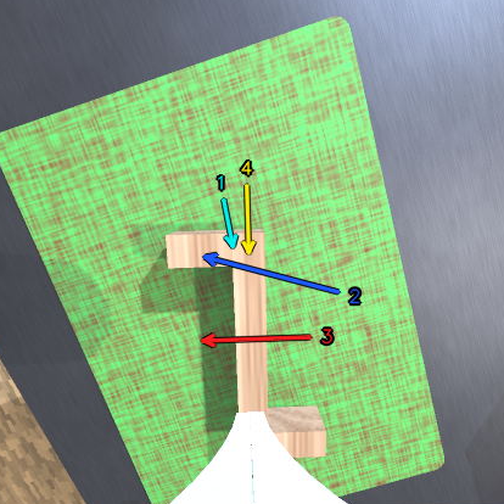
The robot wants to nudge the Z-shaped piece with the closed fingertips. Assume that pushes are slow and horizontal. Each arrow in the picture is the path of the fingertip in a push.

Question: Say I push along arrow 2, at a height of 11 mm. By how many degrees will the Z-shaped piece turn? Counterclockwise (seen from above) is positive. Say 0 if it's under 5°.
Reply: 24
